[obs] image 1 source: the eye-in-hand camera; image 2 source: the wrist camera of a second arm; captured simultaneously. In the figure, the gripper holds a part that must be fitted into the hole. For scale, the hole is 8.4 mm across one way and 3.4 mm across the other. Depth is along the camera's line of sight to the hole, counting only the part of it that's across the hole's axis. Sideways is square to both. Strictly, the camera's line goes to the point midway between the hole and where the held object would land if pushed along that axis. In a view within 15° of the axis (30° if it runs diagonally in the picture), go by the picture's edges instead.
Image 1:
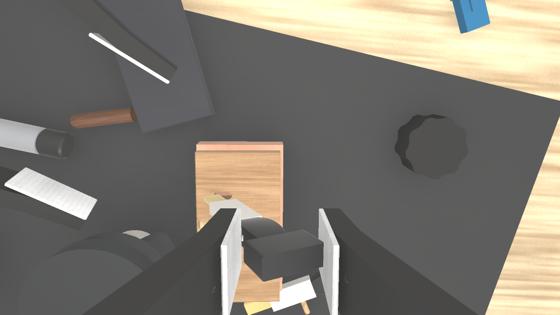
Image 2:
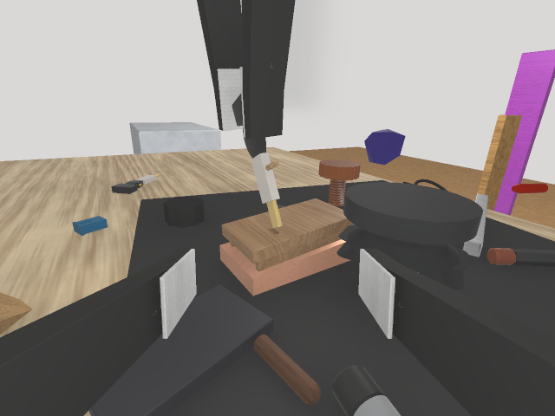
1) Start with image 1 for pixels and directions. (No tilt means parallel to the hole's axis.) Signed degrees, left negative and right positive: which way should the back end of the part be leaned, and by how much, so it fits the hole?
-23°
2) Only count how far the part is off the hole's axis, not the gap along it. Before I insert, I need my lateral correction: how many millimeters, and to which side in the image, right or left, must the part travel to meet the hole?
4 mm, right
